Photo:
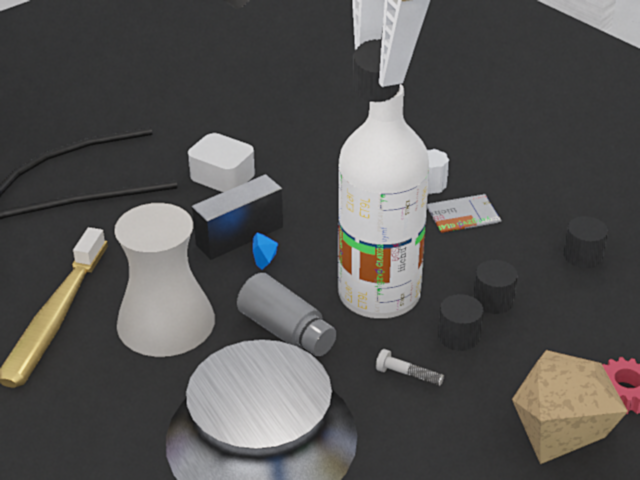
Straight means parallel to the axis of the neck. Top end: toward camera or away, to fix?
away
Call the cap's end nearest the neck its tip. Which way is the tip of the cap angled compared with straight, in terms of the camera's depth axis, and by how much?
Away from the camera, 14°
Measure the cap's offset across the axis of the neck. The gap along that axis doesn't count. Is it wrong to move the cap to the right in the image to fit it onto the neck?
No
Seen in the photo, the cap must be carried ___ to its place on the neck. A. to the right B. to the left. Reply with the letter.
A
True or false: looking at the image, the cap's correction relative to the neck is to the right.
True
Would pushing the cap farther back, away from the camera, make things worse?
No
